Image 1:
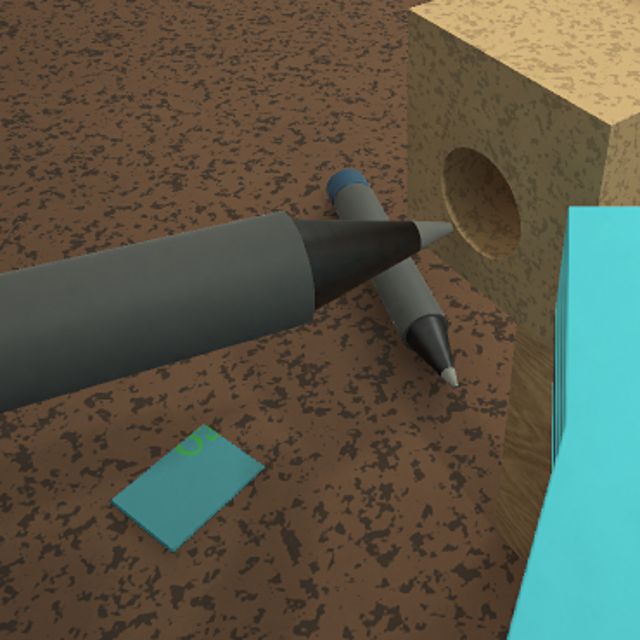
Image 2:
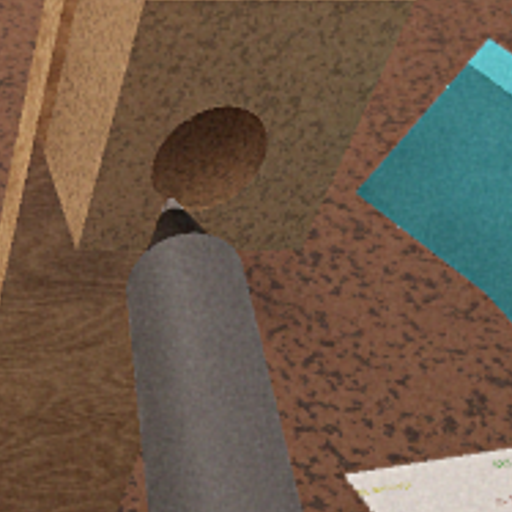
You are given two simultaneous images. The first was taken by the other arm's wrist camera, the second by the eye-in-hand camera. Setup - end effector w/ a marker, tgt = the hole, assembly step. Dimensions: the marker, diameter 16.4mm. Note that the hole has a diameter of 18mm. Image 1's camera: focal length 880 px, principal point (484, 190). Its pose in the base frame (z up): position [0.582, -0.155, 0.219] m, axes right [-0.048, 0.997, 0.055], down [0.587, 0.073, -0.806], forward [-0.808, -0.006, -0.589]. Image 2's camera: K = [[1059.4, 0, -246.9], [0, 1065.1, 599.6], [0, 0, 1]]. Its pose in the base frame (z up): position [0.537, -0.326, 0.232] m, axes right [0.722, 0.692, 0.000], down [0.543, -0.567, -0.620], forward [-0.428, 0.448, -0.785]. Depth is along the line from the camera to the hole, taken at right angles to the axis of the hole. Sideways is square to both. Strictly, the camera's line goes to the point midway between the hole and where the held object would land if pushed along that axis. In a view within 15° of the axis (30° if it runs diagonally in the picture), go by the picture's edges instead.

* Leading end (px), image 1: (450, 227)
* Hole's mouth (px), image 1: (479, 204)
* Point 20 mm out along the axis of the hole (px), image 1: (368, 258)
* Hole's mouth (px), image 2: (208, 160)
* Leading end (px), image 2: (170, 202)
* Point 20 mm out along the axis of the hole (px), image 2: (244, 231)
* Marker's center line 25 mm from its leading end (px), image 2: (183, 282)
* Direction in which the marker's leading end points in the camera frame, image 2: [0.18, -0.73, 0.66]
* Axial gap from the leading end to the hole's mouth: 1.5 mm
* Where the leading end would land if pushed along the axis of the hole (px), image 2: (168, 197)
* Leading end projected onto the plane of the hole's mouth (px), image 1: (457, 223)

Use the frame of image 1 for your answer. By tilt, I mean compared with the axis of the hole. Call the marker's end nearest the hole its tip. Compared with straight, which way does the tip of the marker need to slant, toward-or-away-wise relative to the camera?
Away from the camera

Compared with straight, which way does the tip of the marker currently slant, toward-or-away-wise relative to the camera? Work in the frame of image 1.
Toward the camera

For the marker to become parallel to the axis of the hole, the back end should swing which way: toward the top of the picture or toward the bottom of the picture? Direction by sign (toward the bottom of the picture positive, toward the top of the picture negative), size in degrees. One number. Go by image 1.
11

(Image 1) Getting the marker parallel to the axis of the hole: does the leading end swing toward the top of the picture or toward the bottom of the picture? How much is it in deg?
Up, 11 degrees

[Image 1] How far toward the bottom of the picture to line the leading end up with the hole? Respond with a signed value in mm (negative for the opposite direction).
-1.2

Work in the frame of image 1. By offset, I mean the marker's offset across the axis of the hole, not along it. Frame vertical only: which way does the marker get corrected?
Toward the top

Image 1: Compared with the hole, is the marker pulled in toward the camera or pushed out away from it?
Pushed out

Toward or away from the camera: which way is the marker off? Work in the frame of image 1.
Away from the camera

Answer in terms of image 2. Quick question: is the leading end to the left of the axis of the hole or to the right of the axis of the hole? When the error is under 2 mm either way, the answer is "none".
Left

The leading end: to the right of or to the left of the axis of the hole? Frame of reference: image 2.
Left
